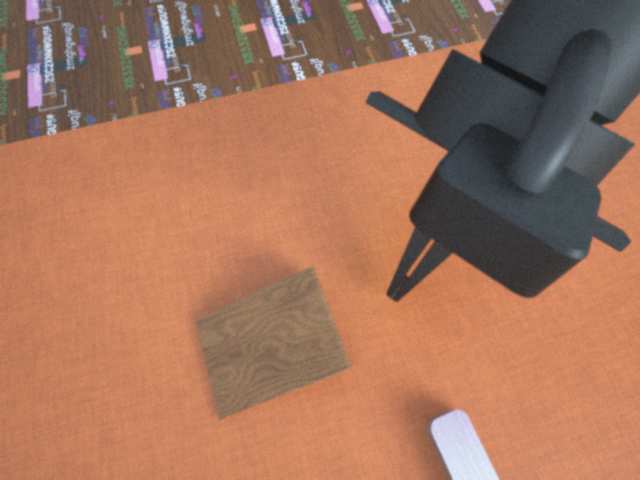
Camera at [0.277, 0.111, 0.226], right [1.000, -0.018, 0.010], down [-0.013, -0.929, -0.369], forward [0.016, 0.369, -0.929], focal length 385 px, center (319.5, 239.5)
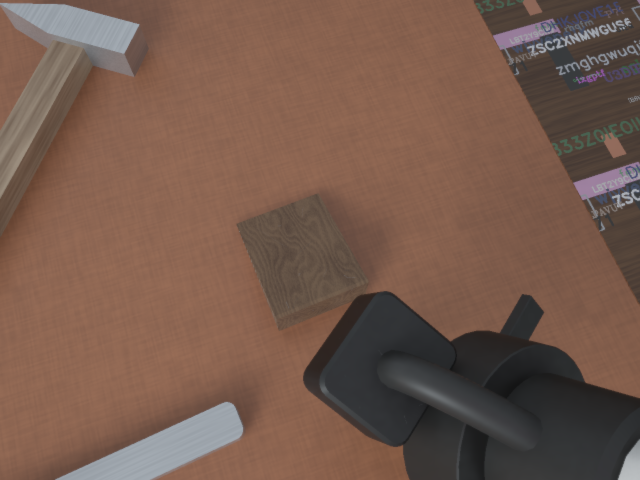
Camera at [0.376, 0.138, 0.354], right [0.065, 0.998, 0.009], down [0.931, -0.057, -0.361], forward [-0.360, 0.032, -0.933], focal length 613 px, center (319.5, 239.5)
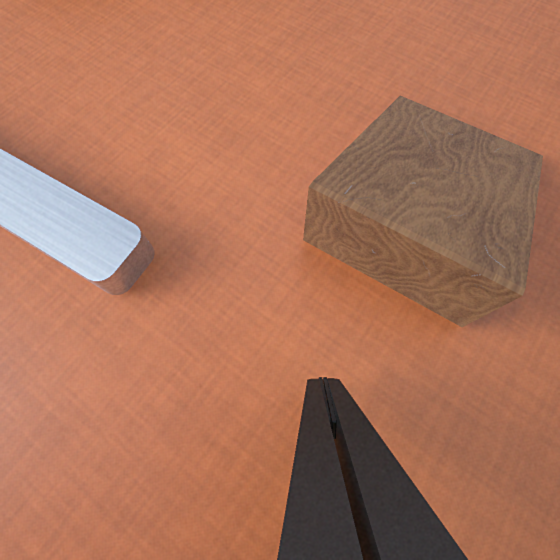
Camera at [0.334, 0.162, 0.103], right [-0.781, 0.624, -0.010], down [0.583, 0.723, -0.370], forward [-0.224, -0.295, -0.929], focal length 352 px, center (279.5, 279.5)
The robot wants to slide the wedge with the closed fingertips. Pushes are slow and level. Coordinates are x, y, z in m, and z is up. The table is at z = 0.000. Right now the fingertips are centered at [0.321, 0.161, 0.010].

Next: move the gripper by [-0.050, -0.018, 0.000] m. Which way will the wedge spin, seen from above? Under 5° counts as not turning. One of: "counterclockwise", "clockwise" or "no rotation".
no rotation

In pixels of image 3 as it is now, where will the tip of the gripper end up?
[410, 229]

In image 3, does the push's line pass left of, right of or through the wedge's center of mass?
Through it

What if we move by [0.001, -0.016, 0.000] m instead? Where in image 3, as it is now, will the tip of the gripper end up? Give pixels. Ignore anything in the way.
[280, 337]

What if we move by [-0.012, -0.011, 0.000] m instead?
[330, 323]

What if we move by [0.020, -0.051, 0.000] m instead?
[153, 285]
